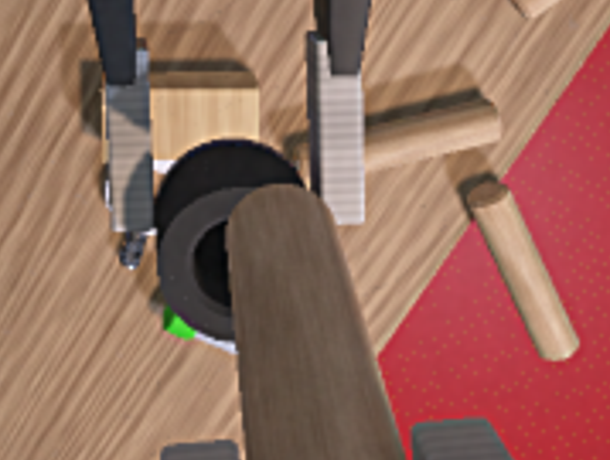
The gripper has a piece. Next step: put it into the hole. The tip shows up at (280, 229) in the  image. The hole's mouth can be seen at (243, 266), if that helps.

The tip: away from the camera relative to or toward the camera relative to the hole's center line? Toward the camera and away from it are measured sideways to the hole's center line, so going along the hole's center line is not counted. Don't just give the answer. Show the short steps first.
Tip at (280, 229), hole at (243, 266)
Gap along the axis ≈ 16.8 mm
Pushed straight in, it lands at (269, 189)
Its miss has a component of 69.7 px toward the camera
Scale that way ≈ 4.85 px/mm
Offset = 69.7 / 4.85 = 14.4 mm
Answer: toward
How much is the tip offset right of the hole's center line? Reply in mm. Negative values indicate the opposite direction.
8.2
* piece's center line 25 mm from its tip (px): (294, 302)
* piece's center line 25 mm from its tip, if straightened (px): (301, 302)
